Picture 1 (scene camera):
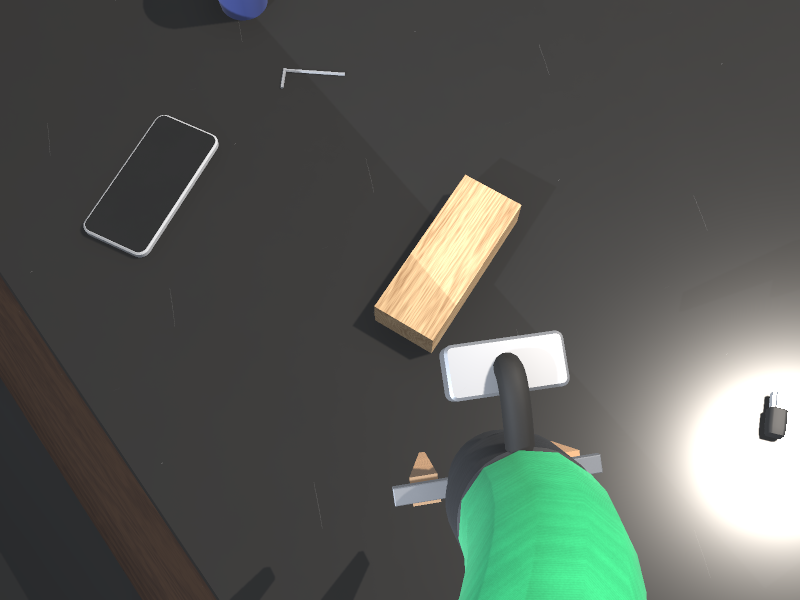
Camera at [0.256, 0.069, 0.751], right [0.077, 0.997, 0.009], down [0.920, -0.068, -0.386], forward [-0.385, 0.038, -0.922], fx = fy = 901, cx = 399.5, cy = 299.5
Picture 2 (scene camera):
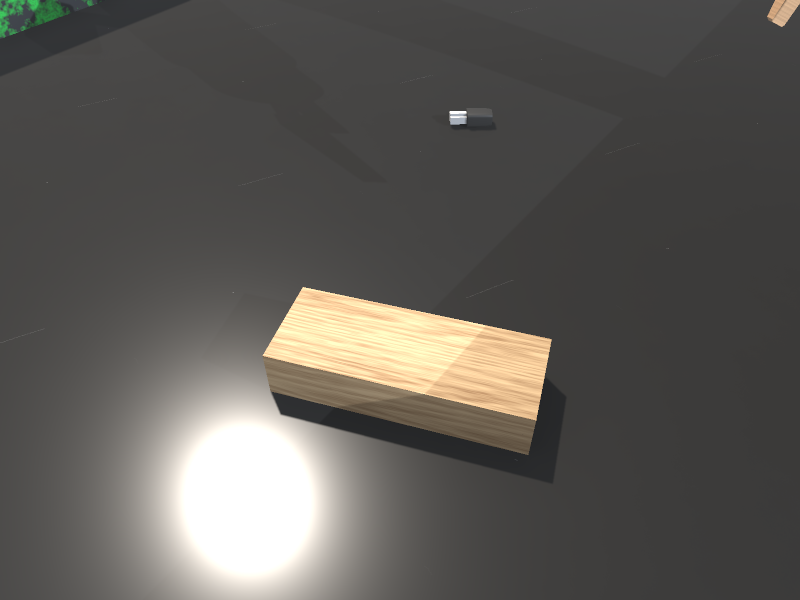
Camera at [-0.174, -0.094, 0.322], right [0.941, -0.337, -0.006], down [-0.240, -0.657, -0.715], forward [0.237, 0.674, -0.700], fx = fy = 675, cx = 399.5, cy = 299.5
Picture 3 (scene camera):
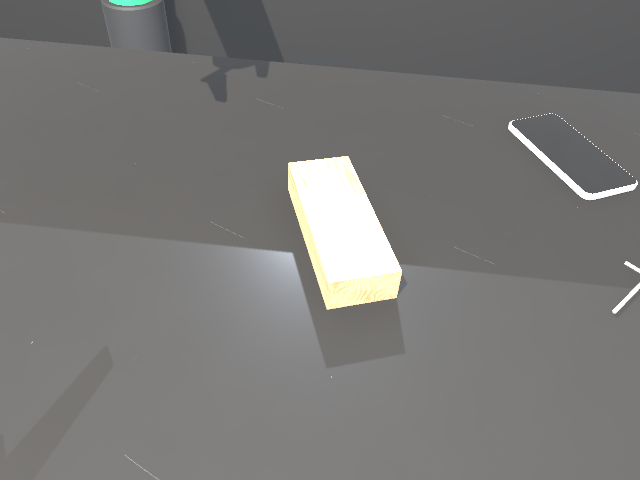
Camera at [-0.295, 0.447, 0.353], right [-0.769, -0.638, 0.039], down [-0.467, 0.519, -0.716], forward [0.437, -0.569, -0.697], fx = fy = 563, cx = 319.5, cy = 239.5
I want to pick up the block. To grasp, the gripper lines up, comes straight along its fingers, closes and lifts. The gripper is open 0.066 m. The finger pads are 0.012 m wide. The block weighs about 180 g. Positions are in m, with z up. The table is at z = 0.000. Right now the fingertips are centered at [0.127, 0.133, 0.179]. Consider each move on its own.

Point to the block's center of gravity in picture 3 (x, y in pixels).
[338, 225]

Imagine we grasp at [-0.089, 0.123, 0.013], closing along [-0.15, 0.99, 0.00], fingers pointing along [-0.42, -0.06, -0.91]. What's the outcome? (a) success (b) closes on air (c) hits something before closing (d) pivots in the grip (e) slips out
c

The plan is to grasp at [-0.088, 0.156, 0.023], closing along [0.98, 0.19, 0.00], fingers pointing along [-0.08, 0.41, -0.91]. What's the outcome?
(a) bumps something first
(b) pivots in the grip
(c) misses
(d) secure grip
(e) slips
a
